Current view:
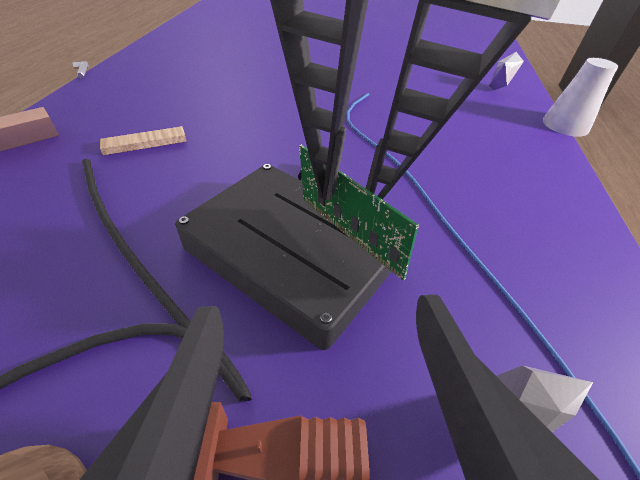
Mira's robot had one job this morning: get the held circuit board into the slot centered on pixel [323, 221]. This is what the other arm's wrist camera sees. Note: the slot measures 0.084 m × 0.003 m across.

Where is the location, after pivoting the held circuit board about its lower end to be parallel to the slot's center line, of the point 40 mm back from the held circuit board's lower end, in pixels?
(357, 179)
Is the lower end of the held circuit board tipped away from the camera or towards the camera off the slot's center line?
Away
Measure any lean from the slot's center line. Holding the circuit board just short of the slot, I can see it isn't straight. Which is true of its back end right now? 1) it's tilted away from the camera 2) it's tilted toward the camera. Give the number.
2
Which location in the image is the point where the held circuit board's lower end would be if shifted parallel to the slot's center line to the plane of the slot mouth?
(347, 249)
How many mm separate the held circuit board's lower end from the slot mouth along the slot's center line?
11 mm
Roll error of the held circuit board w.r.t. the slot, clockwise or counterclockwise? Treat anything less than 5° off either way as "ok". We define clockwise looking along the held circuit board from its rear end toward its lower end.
Clockwise
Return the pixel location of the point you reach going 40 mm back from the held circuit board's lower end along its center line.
(351, 180)
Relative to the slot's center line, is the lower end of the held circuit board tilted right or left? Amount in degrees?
Right, 4°
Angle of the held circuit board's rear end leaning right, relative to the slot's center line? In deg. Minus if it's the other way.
-4
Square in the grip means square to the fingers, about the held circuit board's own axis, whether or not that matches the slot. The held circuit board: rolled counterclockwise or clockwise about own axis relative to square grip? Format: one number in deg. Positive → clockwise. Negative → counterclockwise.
29
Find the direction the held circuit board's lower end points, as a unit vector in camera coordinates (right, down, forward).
[0.03, 0.67, 0.74]
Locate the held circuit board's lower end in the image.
(349, 235)
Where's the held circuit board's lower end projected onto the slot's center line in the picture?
(324, 207)
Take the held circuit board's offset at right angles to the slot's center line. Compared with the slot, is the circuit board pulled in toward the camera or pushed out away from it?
Pulled in
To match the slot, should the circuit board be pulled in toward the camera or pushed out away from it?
Pushed out
